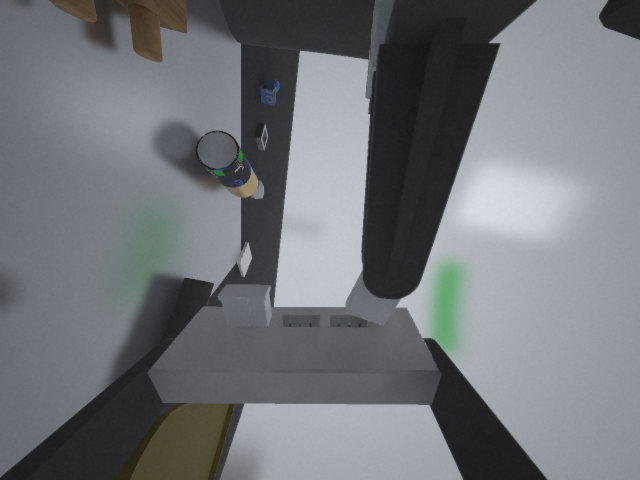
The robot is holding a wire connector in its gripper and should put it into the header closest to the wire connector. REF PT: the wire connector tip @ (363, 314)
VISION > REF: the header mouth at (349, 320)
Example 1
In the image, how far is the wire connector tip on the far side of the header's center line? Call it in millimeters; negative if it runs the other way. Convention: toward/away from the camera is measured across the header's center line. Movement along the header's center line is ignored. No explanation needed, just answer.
1.3
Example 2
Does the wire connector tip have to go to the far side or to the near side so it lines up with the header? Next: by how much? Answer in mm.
Near side, 1.3 mm
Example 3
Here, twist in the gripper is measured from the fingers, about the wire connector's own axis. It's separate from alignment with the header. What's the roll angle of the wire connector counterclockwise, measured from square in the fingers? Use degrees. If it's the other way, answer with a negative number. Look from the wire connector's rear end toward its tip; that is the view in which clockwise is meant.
5
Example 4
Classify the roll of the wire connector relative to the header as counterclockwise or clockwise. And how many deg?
Clockwise, 2 degrees
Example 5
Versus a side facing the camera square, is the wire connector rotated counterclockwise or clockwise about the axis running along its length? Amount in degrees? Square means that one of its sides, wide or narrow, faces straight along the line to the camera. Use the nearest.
Counterclockwise, 25 degrees
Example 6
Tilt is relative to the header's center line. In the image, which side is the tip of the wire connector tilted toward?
Left
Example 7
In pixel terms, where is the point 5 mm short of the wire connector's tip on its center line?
(369, 304)
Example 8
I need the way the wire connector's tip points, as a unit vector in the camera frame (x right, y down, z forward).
[-0.36, 0.85, 0.38]
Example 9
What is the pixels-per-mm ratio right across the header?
2.5
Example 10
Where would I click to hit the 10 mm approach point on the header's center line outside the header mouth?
(350, 300)
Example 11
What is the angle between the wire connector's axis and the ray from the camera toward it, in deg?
57 degrees
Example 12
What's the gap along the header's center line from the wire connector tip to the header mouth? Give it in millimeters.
3.1 mm
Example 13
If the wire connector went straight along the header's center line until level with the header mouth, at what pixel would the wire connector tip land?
(363, 320)
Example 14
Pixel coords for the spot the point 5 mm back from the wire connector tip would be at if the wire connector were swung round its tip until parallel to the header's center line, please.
(364, 303)
